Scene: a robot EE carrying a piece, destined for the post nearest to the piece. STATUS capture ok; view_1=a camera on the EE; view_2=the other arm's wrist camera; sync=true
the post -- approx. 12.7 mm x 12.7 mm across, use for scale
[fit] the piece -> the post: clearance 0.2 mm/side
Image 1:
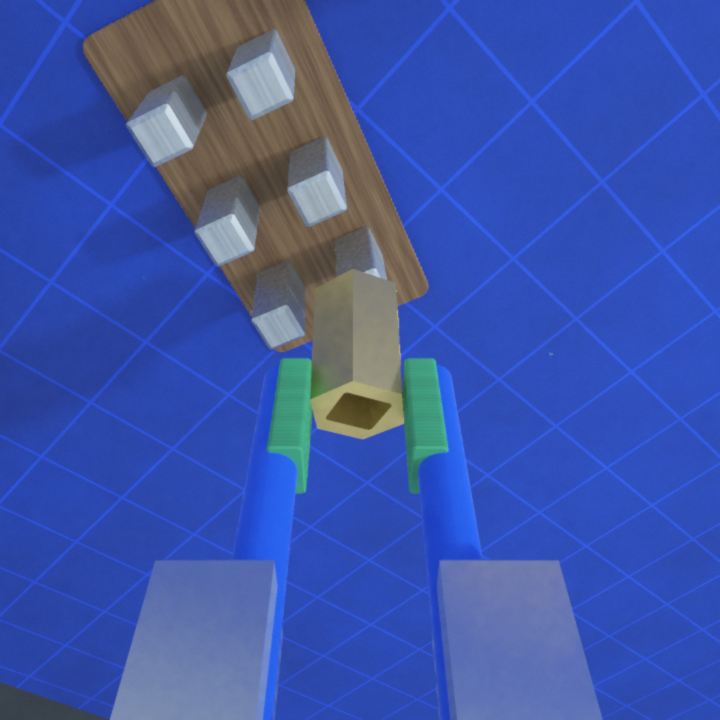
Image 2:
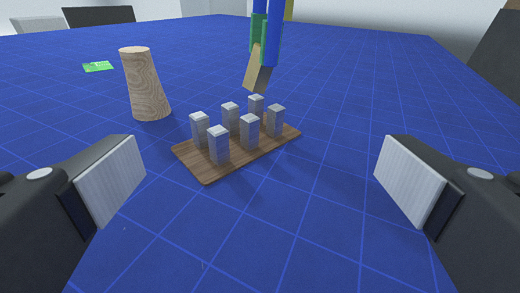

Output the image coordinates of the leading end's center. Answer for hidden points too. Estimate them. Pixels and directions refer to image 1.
x=357, y=300
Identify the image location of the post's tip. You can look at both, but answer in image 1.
x=364, y=294
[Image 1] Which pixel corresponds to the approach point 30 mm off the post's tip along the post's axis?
x=372, y=351
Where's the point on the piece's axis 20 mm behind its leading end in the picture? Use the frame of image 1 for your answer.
x=357, y=355
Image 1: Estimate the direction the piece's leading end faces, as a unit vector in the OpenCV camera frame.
[-0.01, -0.78, 0.62]
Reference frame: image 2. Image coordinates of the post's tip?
x=256, y=96
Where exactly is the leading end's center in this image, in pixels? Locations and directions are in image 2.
x=253, y=88
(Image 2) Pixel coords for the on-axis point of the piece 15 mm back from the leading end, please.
x=258, y=73
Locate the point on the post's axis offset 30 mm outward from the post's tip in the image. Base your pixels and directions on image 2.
x=257, y=65
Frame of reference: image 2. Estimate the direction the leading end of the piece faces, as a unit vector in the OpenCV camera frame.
[-0.32, 0.78, 0.54]
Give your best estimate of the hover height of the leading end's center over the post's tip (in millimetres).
9.8
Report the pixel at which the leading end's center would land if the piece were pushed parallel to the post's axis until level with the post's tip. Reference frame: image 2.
x=253, y=97
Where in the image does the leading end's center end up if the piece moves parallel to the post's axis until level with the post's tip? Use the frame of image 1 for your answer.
x=355, y=284
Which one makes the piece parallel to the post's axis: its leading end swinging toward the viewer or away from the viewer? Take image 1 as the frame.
away
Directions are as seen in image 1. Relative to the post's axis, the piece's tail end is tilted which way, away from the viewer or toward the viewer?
away
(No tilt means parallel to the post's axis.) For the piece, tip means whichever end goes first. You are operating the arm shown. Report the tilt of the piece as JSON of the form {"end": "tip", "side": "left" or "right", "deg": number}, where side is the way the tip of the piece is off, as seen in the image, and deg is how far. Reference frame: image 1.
{"end": "tip", "side": "right", "deg": 4.5}
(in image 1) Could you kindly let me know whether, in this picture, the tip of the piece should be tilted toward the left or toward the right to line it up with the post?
The tip should be tilted toward the left.
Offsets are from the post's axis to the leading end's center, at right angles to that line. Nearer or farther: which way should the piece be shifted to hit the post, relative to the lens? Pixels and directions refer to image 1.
Farther
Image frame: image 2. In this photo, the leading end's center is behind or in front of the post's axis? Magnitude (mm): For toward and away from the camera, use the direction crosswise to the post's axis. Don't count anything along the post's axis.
3.8 mm in front
